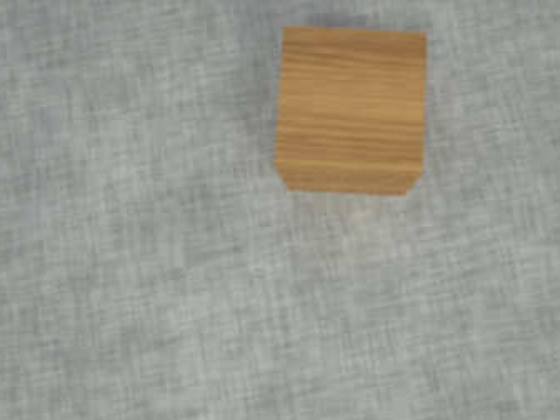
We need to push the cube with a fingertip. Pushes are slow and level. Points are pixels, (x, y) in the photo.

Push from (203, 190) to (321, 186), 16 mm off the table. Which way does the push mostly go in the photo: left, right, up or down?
right

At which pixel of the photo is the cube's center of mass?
(350, 120)

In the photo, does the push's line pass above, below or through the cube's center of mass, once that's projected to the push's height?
Below it

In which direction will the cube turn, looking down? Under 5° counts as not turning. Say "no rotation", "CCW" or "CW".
CCW
